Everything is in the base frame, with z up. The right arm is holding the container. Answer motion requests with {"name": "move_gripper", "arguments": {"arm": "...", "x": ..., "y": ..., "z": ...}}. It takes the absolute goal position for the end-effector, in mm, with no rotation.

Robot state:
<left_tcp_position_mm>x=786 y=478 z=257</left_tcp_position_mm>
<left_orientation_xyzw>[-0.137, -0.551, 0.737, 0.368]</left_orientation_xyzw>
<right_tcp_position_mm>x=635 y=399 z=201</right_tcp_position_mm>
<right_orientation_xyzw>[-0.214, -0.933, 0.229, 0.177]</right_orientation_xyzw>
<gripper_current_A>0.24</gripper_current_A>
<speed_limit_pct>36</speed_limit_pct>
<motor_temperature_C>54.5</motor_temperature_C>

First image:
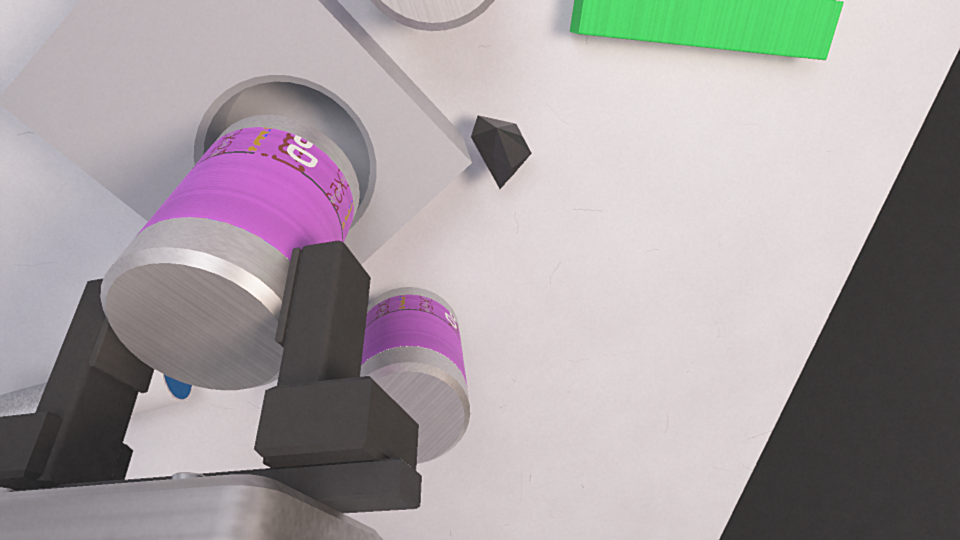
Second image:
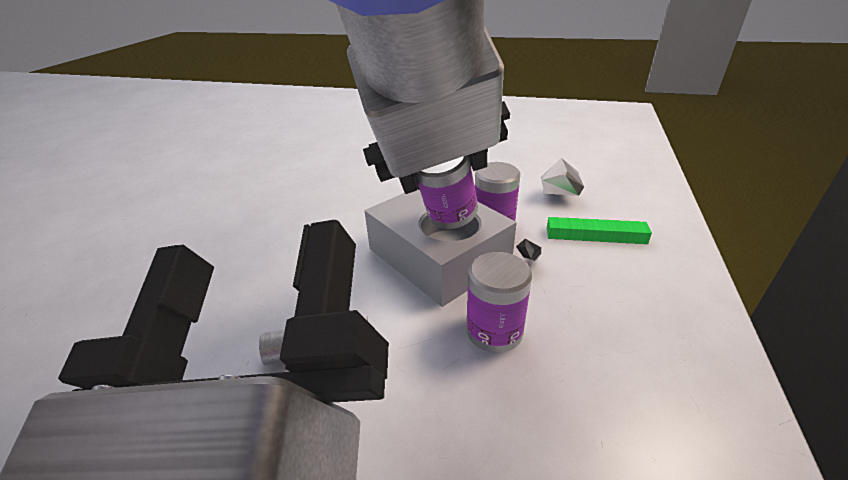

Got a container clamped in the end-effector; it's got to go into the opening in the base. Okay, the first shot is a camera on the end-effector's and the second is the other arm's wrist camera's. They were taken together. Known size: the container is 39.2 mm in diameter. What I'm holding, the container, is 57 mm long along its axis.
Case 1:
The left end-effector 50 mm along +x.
{"name": "move_gripper", "arguments": {"arm": "left", "x": 836, "y": 478, "z": 257}}
